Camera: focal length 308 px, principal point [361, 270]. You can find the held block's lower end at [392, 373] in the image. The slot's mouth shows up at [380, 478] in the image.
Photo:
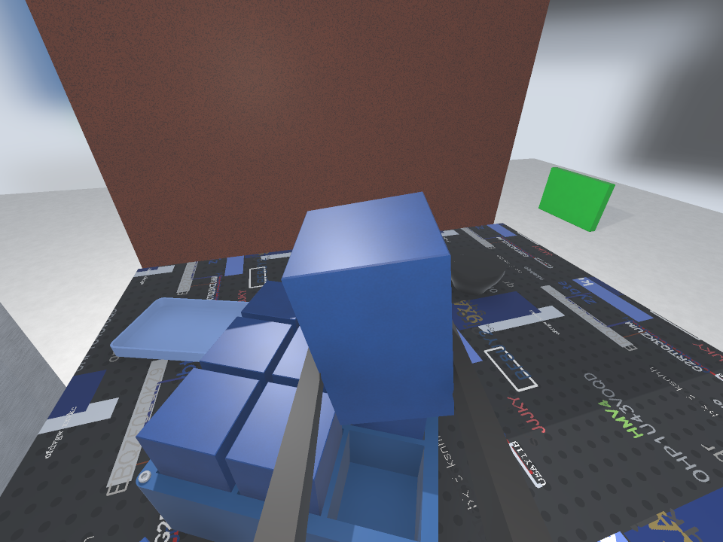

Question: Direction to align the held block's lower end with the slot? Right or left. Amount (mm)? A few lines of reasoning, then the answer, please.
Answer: Leading end at [392, 373], slot at [380, 478]
Gap along the axis ≈ 88.9 mm
Pushed straight in, it lands at [384, 459]
Its miss has a component of 3.0 px right
Scale that way ≈ 1.51 px/mm
Offset = 3.0 / 1.51 = 2.0 mm
Answer: 2.0 mm left

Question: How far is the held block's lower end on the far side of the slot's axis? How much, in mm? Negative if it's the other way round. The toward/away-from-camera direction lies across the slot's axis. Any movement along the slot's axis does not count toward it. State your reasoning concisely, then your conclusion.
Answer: Leading end at [392, 373], slot at [380, 478]
Gap along the axis ≈ 88.9 mm
Pushed straight in, it lands at [384, 459]
Its miss has a component of 19.1 px farther from the camera
Scale that way ≈ 1.59 px/mm
Offset = 19.1 / 1.59 = 12.0 mm
Answer: 12.0

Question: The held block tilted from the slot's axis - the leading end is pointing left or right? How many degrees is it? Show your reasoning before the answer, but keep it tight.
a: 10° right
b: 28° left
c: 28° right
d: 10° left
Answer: Leading end at [392, 373]
50 mm back along its center line: [378, 302]
If it were straight, that would be at [398, 298]
The difference has a component of 20.1 px left
At about 2.25 px/mm, that's 20.1 / 2.25 = 8.9 mm
Its back end leans asin(8.9 / 50) = 10° that way, so its leading end points right
Answer: a

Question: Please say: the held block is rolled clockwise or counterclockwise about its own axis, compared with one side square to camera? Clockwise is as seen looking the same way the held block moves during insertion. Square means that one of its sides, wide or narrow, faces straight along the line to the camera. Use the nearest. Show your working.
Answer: Across its leading end, its midline runs from [343, 378] to [442, 367]
Square to the camera, that would run from [343, 382] to [441, 363]
So it's rolled about 5° clockwise
Answer: clockwise

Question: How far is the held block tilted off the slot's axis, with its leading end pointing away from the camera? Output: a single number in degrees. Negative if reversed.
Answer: 4

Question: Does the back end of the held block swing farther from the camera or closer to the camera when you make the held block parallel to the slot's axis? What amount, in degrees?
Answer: 4° farther

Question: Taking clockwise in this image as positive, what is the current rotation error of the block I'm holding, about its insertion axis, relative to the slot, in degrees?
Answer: -11°

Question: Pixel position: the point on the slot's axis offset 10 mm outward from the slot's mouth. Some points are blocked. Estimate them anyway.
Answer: [380, 470]

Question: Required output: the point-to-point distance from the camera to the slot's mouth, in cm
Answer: 24.4 cm

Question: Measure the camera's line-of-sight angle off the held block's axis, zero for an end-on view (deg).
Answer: 37
